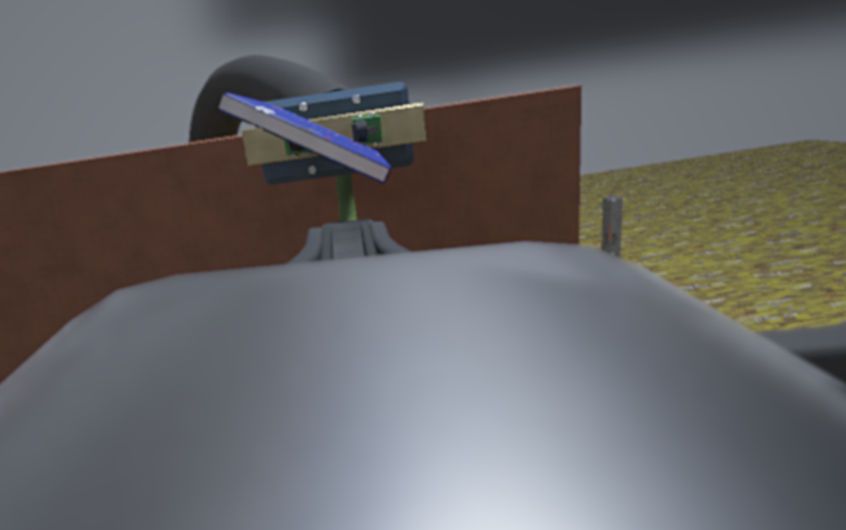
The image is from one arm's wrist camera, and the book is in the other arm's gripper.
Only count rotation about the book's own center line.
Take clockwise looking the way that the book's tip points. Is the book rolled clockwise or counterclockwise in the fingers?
counterclockwise
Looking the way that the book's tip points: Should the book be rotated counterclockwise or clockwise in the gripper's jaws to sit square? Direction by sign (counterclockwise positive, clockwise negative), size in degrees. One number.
-31
